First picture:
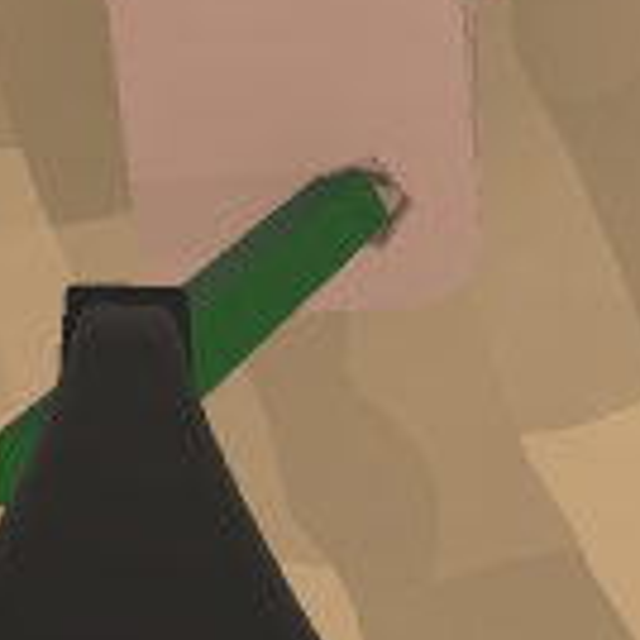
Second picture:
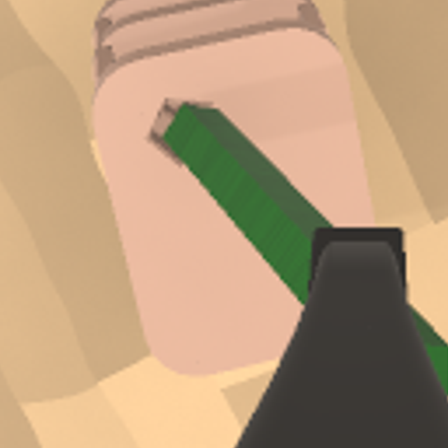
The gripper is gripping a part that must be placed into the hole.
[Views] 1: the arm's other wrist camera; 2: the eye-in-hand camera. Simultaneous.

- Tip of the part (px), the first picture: (348,209)
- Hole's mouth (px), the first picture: (359,204)
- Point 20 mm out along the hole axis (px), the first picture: (349,258)
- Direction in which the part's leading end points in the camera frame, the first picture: [0.42, -0.19, 0.89]
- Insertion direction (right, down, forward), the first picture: [0.17, -0.25, 0.95]
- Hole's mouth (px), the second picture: (185,130)
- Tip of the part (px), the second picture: (194,131)
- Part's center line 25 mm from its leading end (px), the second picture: (241,184)
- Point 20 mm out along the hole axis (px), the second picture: (191,172)
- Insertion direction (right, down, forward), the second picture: [-0.17, -0.28, 0.94]
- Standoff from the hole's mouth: 1.5 mm
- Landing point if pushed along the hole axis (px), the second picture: (193,128)
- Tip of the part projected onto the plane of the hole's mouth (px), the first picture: (348,205)
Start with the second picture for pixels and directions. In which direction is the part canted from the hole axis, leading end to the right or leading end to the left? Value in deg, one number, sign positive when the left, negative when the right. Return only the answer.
15
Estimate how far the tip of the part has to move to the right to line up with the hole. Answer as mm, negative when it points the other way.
-1.5
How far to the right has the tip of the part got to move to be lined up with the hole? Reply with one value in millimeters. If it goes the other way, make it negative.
-1.5
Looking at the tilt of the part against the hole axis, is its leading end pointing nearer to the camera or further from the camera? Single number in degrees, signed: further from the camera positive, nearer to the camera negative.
-3
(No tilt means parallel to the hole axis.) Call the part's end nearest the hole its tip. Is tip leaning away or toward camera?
toward
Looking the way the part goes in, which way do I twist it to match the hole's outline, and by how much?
Counterclockwise, 10°
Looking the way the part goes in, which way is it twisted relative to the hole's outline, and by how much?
Clockwise, 10°
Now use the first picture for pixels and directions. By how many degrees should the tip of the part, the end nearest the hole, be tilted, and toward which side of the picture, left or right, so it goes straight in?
15° to the left
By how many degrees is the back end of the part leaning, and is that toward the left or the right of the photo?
15°, toward the left.
